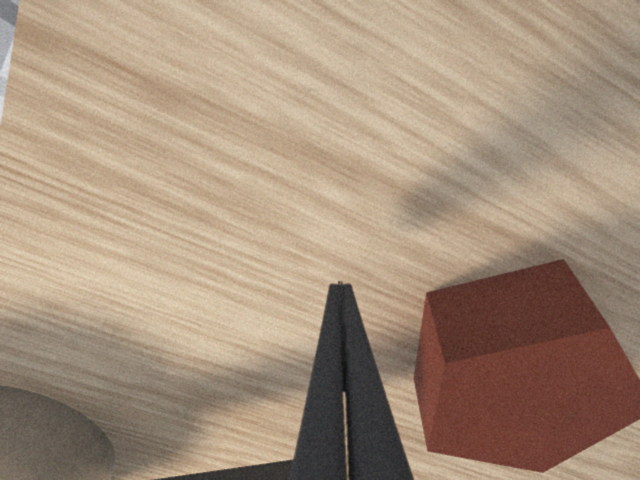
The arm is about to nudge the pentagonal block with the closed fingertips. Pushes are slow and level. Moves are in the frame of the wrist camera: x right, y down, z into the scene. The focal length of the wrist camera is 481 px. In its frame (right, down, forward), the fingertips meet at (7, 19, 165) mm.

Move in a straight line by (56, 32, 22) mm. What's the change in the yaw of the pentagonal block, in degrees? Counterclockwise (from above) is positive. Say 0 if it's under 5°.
0

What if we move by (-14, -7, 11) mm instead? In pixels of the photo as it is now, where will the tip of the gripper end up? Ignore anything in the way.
(300, 272)

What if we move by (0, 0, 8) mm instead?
(338, 293)

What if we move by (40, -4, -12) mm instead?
(467, 288)

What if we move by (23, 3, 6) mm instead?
(405, 303)
